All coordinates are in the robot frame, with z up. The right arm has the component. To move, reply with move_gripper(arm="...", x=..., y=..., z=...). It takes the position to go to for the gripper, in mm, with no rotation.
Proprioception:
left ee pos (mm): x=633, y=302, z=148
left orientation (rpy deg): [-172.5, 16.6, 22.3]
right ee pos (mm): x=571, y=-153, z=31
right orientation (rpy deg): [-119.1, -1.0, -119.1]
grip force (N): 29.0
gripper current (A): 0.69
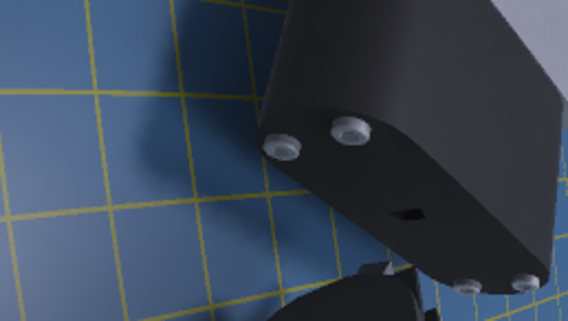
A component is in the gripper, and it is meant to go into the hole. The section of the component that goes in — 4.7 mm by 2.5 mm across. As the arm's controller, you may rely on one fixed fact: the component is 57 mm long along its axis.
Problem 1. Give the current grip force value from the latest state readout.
29.0 N
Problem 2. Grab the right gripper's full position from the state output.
x=571, y=-153, z=31
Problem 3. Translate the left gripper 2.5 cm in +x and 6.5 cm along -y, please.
move_gripper(arm="left", x=658, y=237, z=148)
